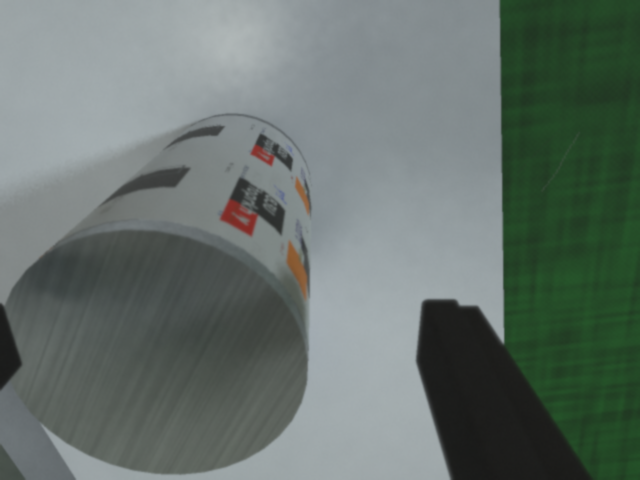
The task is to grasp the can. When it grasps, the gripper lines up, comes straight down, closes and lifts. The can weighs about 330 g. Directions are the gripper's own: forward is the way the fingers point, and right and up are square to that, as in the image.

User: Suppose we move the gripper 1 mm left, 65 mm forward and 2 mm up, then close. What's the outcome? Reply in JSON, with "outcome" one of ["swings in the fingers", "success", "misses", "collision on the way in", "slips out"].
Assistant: {"outcome": "collision on the way in"}

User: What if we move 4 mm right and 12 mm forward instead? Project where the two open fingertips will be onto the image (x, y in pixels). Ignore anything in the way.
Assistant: (75, 294) and (428, 292)
